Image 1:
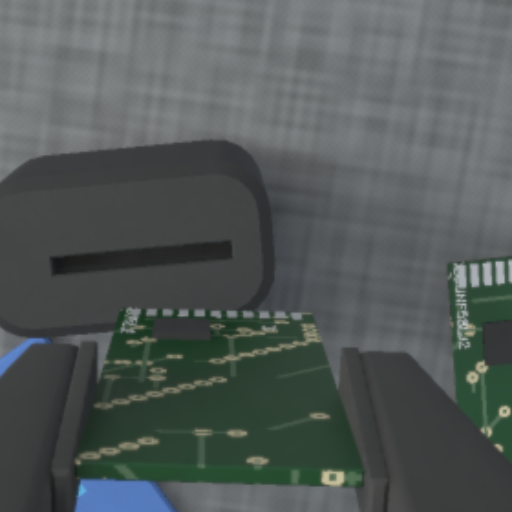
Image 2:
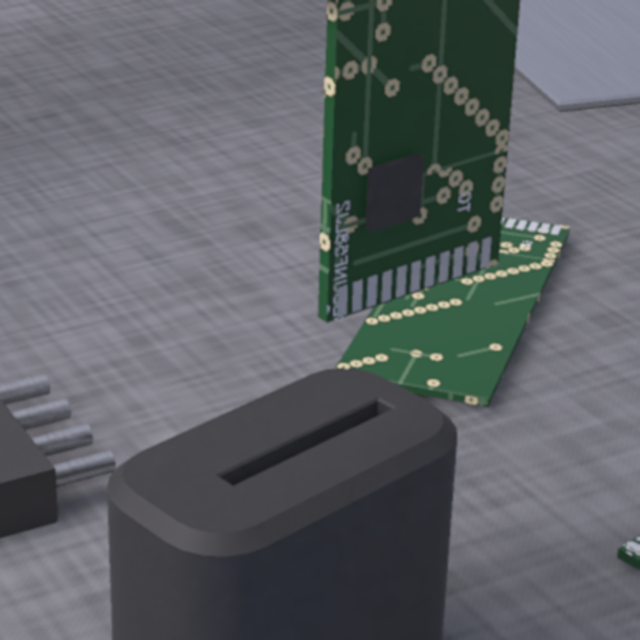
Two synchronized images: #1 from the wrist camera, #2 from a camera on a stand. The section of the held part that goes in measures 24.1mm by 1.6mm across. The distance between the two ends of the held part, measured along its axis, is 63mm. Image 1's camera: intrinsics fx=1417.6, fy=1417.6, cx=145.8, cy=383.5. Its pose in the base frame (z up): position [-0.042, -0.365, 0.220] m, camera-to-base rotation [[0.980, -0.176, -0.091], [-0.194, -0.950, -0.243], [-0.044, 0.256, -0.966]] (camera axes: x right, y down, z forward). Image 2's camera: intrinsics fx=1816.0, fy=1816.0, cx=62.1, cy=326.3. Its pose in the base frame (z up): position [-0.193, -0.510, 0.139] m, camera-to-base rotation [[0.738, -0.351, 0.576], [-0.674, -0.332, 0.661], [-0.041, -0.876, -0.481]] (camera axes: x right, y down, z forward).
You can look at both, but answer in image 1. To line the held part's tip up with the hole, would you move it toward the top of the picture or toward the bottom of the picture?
up
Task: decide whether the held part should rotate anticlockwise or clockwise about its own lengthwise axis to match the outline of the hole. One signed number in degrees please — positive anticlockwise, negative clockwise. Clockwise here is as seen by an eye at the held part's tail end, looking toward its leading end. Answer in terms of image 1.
+7
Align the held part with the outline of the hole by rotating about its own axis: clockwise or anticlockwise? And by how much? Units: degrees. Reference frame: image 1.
7 deg anticlockwise
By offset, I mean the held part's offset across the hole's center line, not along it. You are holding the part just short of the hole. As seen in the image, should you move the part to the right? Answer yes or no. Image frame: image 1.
No
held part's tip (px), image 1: (215, 316)
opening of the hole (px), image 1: (141, 258)
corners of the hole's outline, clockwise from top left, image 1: (51, 257), (231, 241), (232, 258), (53, 275)
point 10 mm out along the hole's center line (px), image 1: (138, 271)
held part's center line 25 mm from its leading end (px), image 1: (216, 364)
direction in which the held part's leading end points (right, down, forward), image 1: [0.04, -0.26, 0.97]
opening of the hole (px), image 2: (308, 440)
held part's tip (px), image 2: (410, 291)
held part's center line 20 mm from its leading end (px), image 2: (419, 121)
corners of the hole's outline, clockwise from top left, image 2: (218, 474), (378, 398), (393, 407), (233, 484)
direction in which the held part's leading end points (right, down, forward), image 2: [0.04, 0.88, 0.48]
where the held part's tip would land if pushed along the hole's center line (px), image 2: (402, 429)
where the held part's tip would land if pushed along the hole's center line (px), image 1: (215, 289)
